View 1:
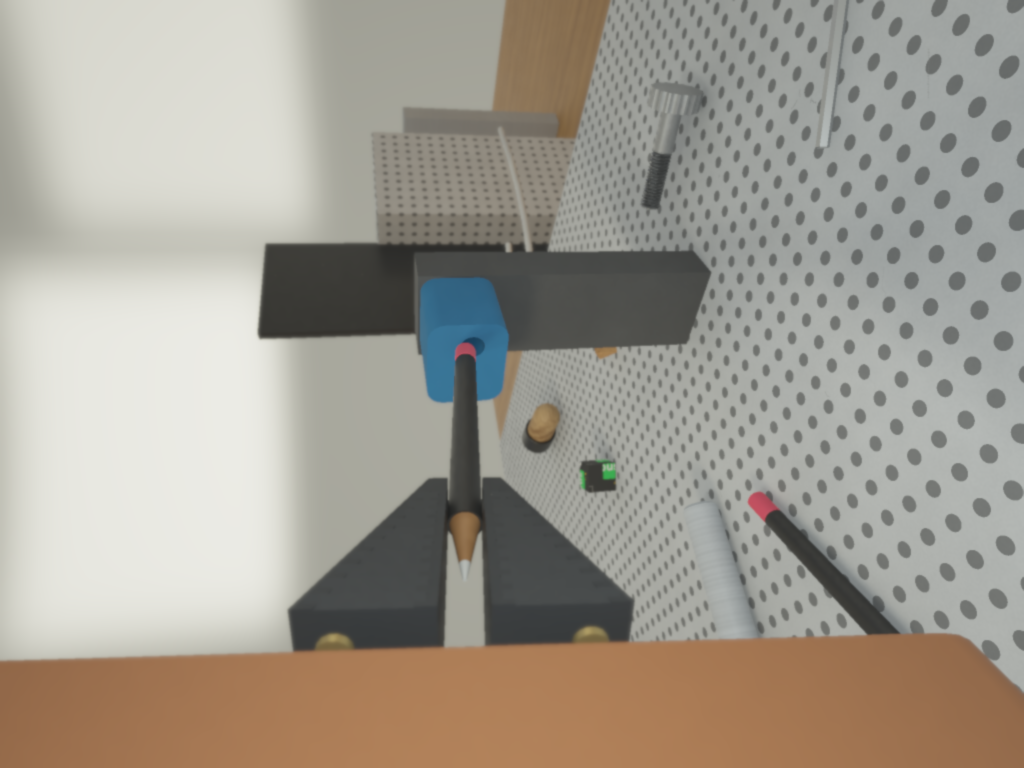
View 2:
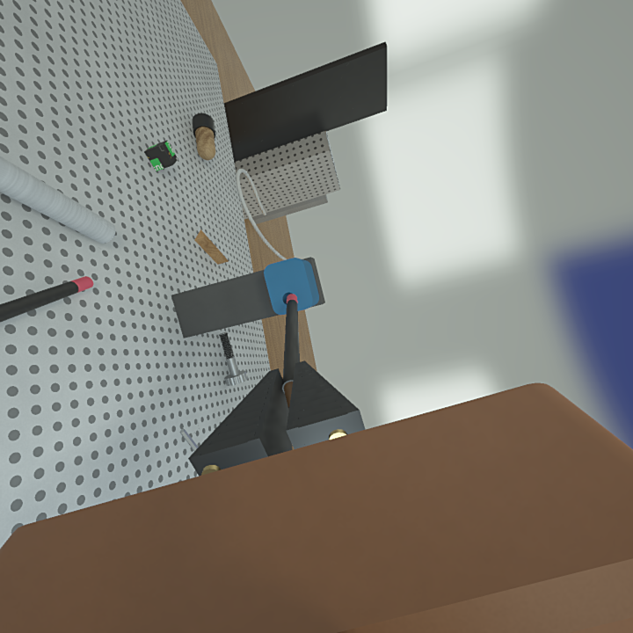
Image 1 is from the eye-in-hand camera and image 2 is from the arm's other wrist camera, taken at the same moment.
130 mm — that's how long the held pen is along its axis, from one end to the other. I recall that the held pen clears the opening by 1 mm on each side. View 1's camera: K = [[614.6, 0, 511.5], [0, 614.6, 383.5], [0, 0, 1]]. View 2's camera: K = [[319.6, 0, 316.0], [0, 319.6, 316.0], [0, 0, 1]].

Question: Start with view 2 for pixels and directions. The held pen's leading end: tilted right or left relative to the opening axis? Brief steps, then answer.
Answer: Leading end at (292, 298)
50 mm back along its center line: (291, 325)
If it were straight, that would be at (272, 303)
The difference has a component of 17.8 px right
At about 1.65 px/mm, that's 17.8 / 1.65 = 10.8 mm
Its back end leans asin(10.8 / 50) = 12° that way, so its leading end points left
Answer: Left
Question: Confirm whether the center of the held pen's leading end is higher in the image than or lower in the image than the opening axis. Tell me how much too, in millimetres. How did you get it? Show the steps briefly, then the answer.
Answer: Leading end at (292, 298), opening at (288, 298)
Gap along the axis ≈ 2.8 mm
Pushed straight in, it lands at (292, 298)
Its miss has a component of 0.7 px up in the image
Scale that way ≈ 1.34 px/mm
Offset = 0.7 / 1.34 = 0.5 mm
Answer: Higher, 0.5 mm
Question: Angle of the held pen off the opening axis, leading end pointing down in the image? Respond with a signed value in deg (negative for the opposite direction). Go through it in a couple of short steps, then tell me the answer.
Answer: Leading end at (292, 298)
50 mm back along its center line: (291, 325)
If it were straight, that would be at (272, 303)
The difference has a component of 22.6 px down in the image
At about 1.69 px/mm, that's 22.6 / 1.69 = 13.4 mm
Its back end leans asin(13.4 / 50) = 16° that way, so its leading end points up in the image
Answer: -16
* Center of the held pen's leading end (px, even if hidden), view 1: (465, 351)
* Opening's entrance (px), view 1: (472, 347)
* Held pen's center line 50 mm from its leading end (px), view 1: (465, 404)
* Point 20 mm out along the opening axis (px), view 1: (480, 380)
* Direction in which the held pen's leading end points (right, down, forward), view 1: [-0.07, -0.38, 0.92]
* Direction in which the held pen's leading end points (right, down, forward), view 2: [-0.07, -0.38, 0.92]
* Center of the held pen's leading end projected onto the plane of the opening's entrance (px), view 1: (464, 347)
